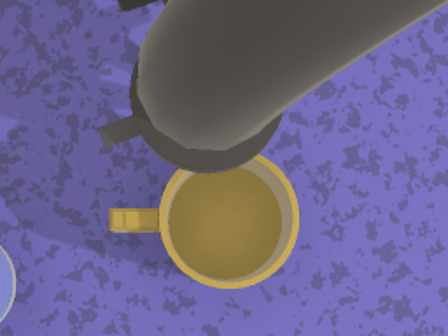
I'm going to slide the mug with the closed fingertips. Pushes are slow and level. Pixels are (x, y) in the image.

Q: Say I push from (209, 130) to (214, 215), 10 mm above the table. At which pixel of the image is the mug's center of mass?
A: (215, 220)

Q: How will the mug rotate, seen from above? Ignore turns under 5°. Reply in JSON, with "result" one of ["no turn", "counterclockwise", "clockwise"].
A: {"result": "no turn"}
